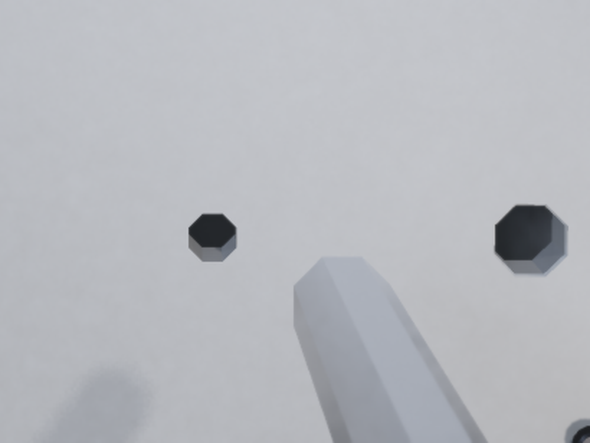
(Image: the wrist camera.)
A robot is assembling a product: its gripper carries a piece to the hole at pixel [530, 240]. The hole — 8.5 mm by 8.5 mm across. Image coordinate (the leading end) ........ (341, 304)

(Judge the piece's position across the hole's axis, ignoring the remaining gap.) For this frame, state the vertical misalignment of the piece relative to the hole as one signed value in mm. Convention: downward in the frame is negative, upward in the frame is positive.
+8.2 mm
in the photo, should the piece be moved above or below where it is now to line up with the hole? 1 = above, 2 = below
2
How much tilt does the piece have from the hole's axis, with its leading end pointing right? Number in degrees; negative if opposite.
-3
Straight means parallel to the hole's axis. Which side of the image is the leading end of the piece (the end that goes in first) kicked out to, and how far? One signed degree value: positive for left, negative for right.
3°
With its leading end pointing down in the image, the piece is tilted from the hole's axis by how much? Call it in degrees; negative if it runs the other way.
1
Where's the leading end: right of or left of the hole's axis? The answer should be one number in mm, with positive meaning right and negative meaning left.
-28.7
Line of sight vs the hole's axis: 28°
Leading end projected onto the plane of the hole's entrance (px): (295, 173)
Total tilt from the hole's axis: 3°
